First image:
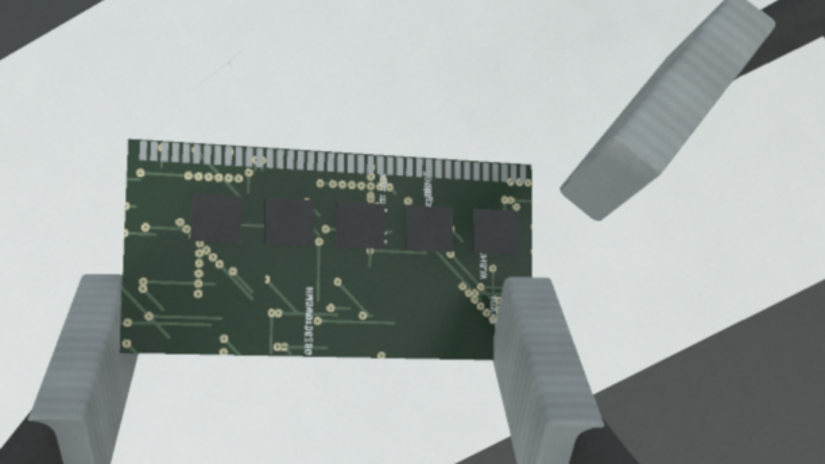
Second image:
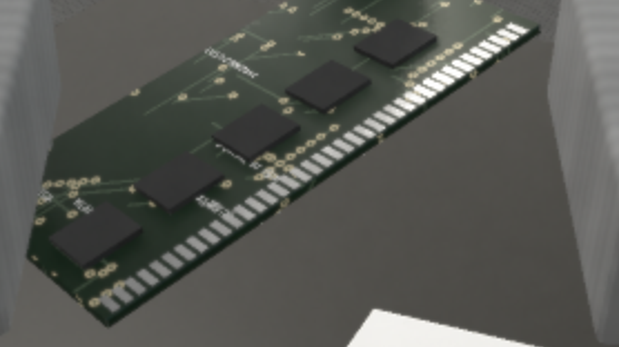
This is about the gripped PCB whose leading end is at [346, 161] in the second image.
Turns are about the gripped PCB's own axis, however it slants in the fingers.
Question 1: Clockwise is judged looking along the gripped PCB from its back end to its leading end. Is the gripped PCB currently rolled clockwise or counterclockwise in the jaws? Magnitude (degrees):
clockwise, 12°

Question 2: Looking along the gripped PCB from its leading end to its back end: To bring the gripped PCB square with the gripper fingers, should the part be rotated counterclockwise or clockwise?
clockwise

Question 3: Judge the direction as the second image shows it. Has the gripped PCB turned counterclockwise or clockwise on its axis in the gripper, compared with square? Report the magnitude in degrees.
counterclockwise, 12°

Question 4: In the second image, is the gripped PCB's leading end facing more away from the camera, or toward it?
toward
